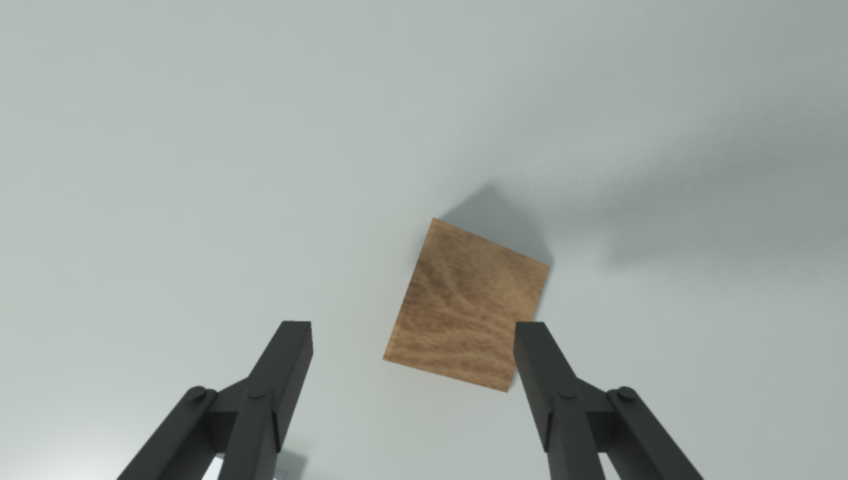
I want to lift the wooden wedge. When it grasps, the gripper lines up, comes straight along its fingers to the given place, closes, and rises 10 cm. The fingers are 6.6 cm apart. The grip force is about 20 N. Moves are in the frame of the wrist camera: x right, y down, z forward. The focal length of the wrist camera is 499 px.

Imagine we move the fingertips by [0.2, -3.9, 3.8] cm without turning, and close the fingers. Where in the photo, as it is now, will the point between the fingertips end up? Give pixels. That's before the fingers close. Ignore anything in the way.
[419, 222]

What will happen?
It slips out as the fingers close.
